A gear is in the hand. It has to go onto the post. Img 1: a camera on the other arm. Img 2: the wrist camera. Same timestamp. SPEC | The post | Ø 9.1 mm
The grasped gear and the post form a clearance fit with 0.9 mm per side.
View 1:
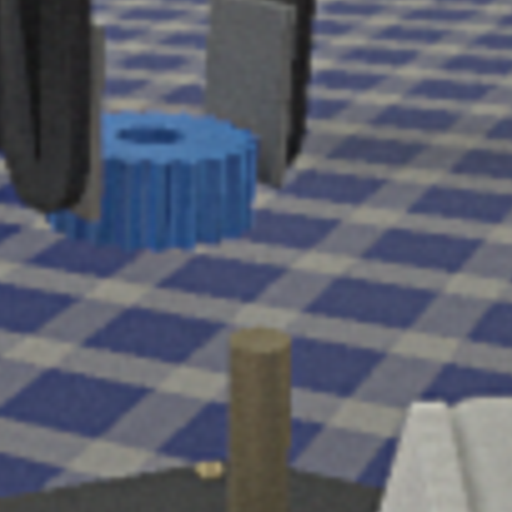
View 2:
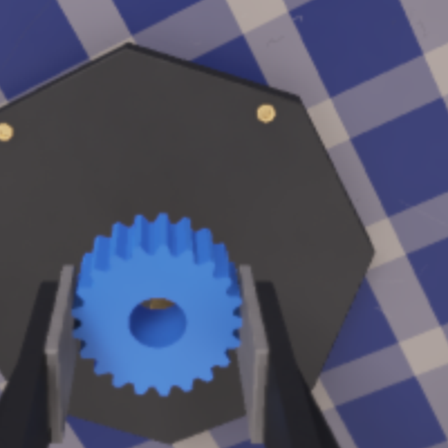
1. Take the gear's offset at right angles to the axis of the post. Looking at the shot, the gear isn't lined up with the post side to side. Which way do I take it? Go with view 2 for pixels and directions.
Right

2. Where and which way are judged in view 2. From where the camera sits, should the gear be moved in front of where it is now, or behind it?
behind

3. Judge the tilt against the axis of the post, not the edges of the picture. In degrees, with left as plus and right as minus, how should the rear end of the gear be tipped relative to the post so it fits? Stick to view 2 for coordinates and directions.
+3.6°
